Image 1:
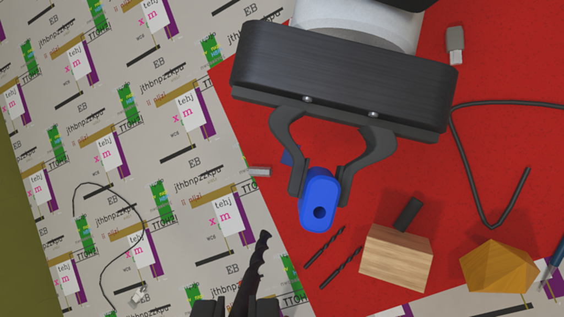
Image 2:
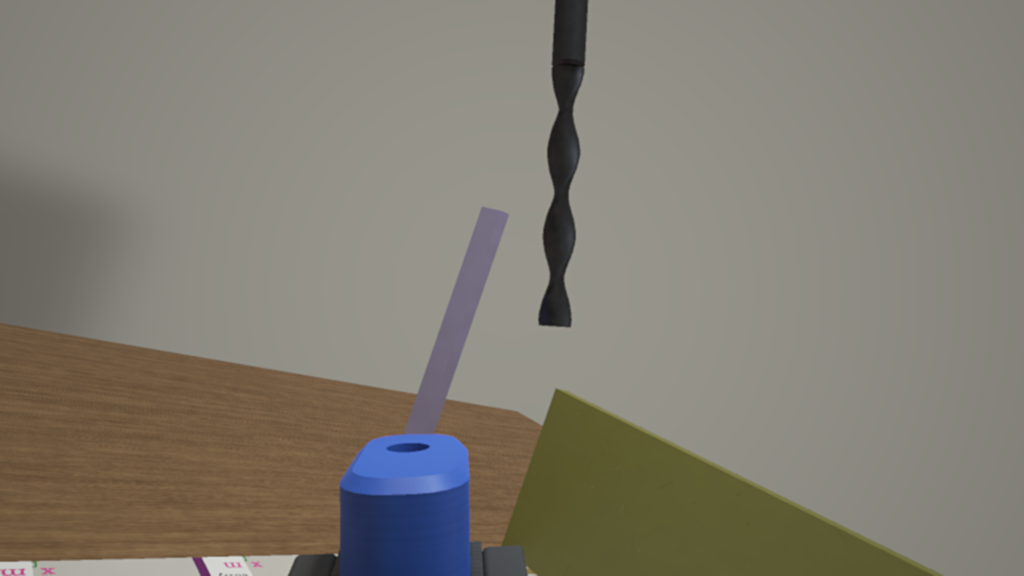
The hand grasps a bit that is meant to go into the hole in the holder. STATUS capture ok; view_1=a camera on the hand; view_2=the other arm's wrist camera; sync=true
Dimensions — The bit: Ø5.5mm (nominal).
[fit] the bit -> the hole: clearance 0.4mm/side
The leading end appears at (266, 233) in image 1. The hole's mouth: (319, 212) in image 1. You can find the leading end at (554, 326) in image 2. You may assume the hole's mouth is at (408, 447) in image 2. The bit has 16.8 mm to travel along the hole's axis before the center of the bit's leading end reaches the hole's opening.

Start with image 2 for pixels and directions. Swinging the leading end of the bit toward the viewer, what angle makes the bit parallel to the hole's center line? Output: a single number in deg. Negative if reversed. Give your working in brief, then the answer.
If it were straight, the bit would be seen about 88° from end-on
It's seen about 88° from end-on
Its tail end leans 88 - 88 = 0°
Answer: 0
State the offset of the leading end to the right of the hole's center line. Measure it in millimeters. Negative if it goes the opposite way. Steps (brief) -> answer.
Leading end at (554, 326), hole at (408, 447)
Gap along the axis ≈ 16.8 mm
Pushed straight in, it lands at (555, 429)
Its miss has a component of 147.4 px to the right
Scale that way ≈ 6.5 px/mm
Offset = 147.4 / 6.5 = 22.7 mm
Answer: 22.7
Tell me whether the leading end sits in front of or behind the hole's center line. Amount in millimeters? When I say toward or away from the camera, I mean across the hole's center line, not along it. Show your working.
Image 2: leading end at (554, 326), hole at (408, 447)
Image 1: leading end at (266, 233), hole at (319, 212)
Let g be the gap along the axis, d the offset away from image 2's camera, and s the offset to the right in image 2
s ≈ 22.7 mm
In image 2 it looks 18.2 mm out along the axis: 0.98 g + 0.21 d - 0.02 s = 18.2
In image 1 it looks 1.5 mm out along the axis: 0.3 g + 0.79 d - 0.54 s = 1.5
Solving: g = 16.7 mm, d = 11.1 mm
Answer: 11.1 mm behind
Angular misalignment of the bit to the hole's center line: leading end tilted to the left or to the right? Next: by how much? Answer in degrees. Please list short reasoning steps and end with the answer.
Leading end at (554, 326)
50 mm back along its center line: (570, 23)
If it were straight, that would be at (550, 22)
The difference has a component of 19.6 px to the right
At about 6.04 px/mm, that's 19.6 / 6.04 = 3.2 mm
Its tail end leans asin(3.2 / 50) = 4° that way, so its leading end points to the left
Answer: 4° left
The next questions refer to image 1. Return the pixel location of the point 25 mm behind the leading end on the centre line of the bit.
(259, 256)
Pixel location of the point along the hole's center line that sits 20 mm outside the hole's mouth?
(324, 226)
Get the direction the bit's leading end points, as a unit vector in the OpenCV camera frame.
[0.07, -0.12, 0.99]
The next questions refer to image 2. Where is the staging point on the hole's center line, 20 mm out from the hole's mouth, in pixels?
(406, 309)
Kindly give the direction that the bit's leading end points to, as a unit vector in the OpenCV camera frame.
[-0.05, 1.00, -0.02]
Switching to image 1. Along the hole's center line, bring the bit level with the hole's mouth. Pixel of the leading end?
(268, 221)
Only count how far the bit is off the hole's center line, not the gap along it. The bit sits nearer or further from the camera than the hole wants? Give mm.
Further, 2.1 mm.
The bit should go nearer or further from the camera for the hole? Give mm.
Nearer, 2.1 mm.
